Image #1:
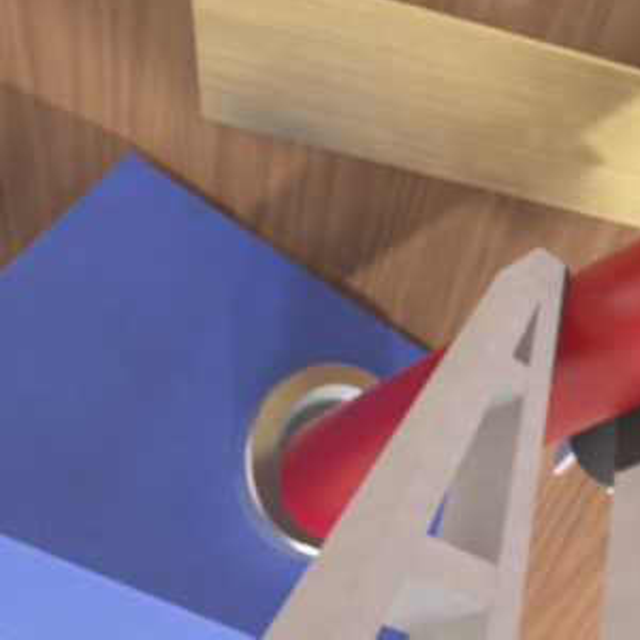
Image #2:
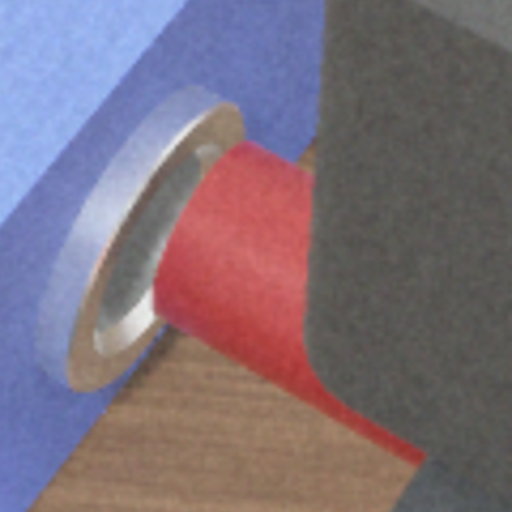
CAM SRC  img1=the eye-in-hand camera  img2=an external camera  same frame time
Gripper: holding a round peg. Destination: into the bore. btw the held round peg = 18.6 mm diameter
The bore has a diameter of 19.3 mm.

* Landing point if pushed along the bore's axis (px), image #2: (168, 208)
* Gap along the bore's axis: 4.0 mm
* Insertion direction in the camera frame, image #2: [-0.82, -0.41, 0.41]
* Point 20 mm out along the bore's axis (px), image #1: (418, 411)
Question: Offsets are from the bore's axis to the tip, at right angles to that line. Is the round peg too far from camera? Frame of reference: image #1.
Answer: No
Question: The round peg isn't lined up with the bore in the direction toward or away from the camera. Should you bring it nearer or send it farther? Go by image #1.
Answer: Farther
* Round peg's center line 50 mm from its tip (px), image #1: (565, 357)
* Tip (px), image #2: (204, 228)
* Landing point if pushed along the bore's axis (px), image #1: (320, 481)
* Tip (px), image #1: (336, 473)
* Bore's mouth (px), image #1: (340, 451)
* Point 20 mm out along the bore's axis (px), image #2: (341, 354)
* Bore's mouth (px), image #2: (160, 250)
